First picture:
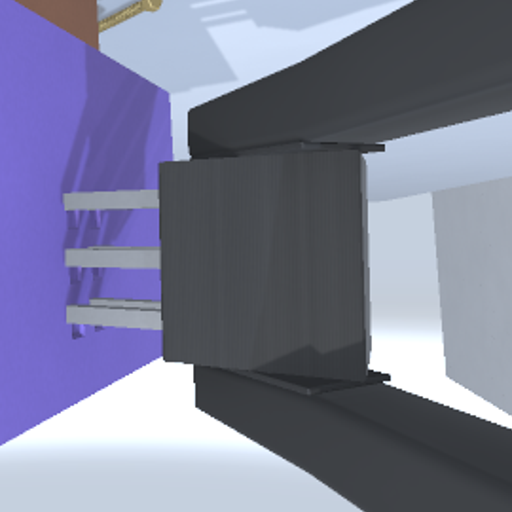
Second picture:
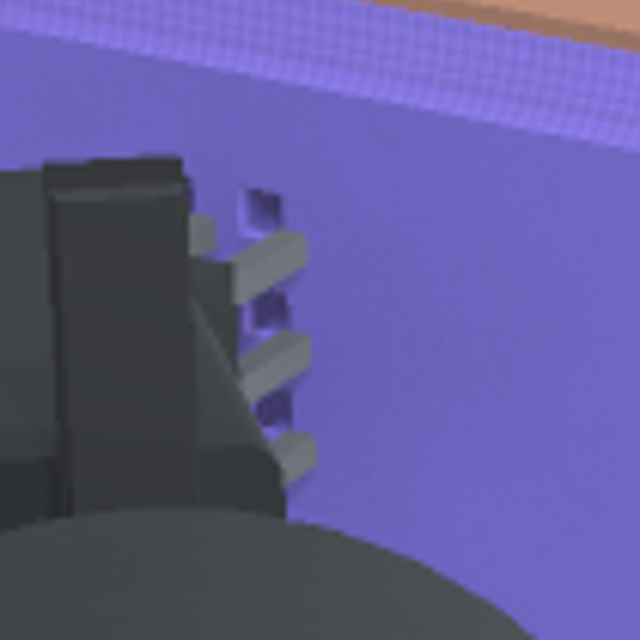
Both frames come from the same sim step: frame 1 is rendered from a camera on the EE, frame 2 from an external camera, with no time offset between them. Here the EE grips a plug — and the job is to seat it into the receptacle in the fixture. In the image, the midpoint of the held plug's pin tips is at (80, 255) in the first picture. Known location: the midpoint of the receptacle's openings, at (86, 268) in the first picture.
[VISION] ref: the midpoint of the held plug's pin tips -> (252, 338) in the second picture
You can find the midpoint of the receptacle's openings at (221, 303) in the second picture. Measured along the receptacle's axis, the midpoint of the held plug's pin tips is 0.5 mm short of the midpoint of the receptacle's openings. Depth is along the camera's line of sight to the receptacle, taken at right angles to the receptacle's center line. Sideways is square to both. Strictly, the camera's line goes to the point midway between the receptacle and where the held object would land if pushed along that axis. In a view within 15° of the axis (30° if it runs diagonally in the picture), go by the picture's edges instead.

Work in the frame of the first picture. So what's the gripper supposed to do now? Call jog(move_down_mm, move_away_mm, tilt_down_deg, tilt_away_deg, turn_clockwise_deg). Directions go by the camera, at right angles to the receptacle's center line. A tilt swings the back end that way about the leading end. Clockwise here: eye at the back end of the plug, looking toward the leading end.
jog(1.9, 3.1, -2, 0, 1)

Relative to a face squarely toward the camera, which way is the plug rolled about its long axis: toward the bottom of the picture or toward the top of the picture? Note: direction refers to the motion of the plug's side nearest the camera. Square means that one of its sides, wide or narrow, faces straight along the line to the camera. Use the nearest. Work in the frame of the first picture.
down
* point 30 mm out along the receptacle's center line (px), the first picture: (298, 264)
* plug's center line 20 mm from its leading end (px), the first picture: (217, 257)
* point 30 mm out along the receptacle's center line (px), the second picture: (1, 453)
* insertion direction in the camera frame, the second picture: [0.57, -0.21, 0.79]
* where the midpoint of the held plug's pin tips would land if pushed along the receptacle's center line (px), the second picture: (256, 336)
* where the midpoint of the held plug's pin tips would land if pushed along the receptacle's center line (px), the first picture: (77, 255)
